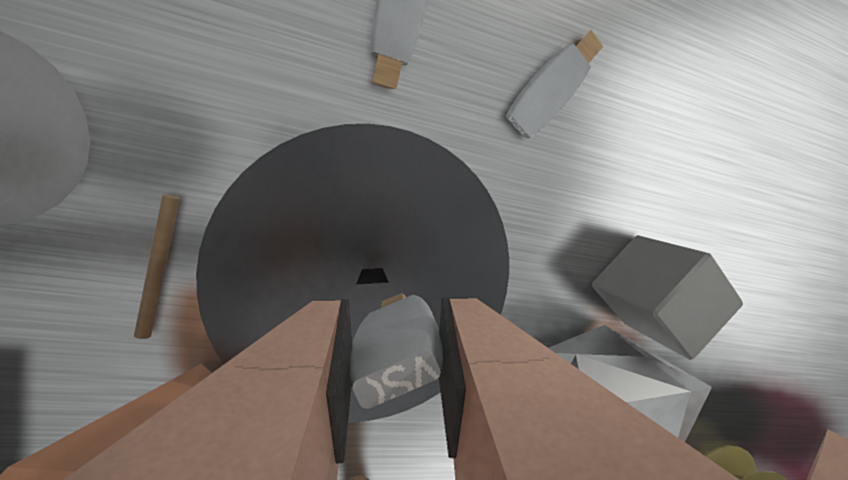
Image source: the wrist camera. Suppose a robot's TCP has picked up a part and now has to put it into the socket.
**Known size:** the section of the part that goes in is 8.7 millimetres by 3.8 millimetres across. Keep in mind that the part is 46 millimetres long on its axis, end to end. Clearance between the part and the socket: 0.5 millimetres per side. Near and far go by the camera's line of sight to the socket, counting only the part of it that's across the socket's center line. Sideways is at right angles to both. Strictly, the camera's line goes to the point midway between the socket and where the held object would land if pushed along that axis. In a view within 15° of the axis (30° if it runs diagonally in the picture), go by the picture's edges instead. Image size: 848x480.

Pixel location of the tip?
(394, 303)
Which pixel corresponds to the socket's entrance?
(372, 276)
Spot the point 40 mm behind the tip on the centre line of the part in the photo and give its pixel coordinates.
(396, 362)
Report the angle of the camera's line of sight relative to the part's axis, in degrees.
13.9°
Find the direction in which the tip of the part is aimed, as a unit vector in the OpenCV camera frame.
[-0.08, -0.09, 0.99]
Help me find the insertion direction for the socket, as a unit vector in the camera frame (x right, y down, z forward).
[-0.26, -0.21, 0.94]
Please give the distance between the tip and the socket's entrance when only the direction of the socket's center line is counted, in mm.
18.1 mm
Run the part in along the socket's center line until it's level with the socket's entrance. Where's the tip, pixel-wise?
(383, 282)
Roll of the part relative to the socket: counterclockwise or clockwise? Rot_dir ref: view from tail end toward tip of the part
counterclockwise
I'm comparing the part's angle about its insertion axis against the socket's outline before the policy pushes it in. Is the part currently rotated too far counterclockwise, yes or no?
Yes.
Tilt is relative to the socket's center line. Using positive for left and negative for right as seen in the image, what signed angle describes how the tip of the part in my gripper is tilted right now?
-6.6°
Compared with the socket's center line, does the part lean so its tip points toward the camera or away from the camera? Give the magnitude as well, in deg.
away, 11.2°
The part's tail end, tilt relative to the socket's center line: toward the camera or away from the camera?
toward
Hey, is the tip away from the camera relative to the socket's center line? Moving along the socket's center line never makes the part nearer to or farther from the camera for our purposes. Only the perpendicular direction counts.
yes
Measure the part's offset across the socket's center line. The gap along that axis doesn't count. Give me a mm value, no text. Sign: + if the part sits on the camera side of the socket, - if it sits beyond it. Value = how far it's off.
-3.4
